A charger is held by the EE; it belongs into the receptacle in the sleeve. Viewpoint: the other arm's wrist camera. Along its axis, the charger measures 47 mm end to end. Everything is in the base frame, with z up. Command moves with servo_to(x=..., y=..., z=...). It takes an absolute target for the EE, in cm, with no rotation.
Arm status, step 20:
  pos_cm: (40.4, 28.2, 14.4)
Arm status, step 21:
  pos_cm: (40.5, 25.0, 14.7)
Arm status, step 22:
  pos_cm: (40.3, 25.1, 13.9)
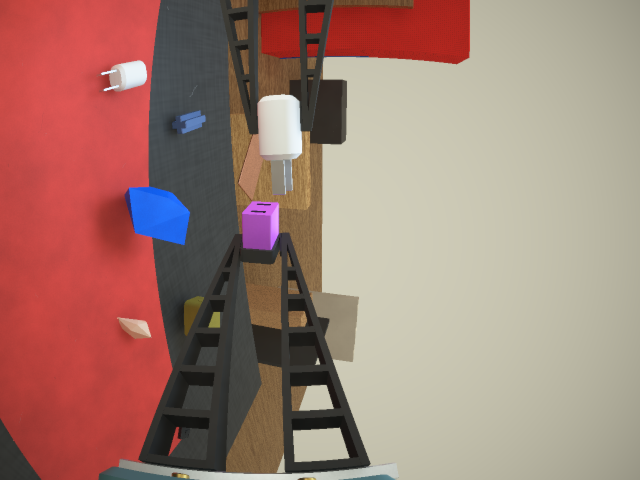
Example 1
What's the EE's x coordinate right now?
40.3

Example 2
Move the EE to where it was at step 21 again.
servo_to(x=40.5, y=25.0, z=14.7)
